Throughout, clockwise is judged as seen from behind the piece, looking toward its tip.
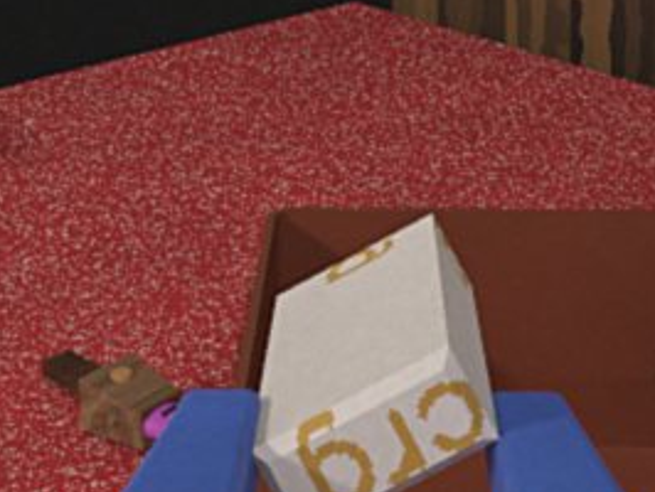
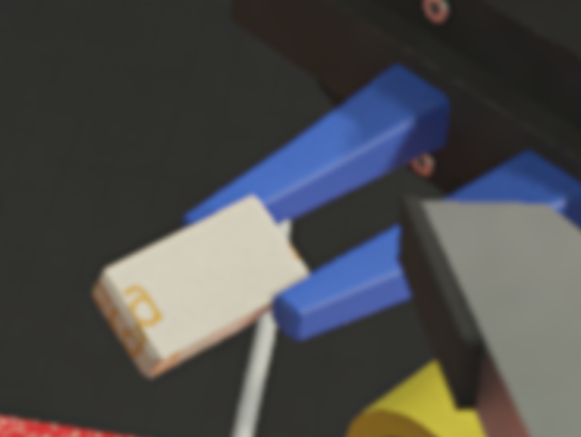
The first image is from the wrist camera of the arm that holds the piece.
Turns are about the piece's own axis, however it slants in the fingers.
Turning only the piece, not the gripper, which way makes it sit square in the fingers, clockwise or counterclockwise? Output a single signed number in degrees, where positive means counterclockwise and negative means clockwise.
-29
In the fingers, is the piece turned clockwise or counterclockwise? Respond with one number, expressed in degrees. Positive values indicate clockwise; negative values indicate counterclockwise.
-29
